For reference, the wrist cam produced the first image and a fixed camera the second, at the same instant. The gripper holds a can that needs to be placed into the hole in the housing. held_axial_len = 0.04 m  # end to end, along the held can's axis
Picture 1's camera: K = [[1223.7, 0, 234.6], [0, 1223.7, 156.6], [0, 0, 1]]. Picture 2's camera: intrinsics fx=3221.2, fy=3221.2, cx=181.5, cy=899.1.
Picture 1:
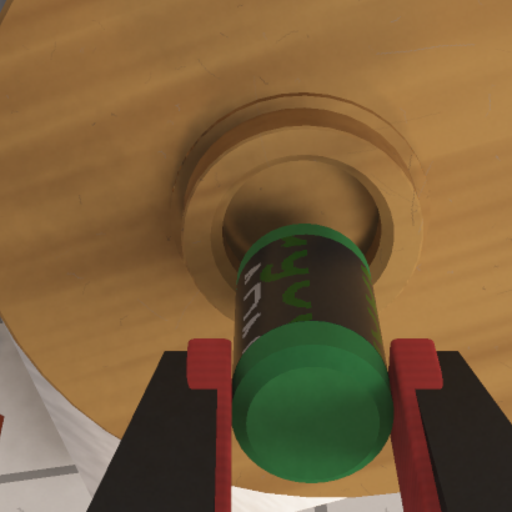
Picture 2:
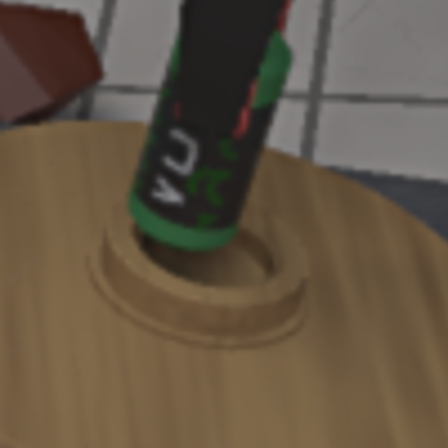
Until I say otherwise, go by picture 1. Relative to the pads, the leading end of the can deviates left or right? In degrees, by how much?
Right, 1°
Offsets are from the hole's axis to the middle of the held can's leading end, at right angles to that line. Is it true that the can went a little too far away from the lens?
Yes
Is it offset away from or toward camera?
Away
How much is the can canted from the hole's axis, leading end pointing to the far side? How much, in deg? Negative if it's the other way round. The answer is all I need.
3
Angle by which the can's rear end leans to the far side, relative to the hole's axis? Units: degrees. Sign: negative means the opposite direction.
-3
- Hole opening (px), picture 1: [302, 237]
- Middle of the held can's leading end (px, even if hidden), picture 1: [303, 278]
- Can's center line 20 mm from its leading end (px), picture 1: [307, 343]
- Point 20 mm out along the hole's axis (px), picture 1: [308, 306]
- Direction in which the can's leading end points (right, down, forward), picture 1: [0.02, -0.37, 0.93]
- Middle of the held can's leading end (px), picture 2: [179, 224]
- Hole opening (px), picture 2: [208, 243]
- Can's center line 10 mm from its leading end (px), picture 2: [193, 178]
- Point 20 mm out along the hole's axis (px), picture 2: [232, 149]
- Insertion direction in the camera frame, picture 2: [-0.21, 0.70, 0.68]
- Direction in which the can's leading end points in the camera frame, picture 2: [-0.26, 0.69, 0.67]
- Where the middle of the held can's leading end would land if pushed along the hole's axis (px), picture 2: [176, 233]
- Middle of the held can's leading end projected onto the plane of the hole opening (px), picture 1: [302, 272]
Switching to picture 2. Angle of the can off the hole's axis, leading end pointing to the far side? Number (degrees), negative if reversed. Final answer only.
-1
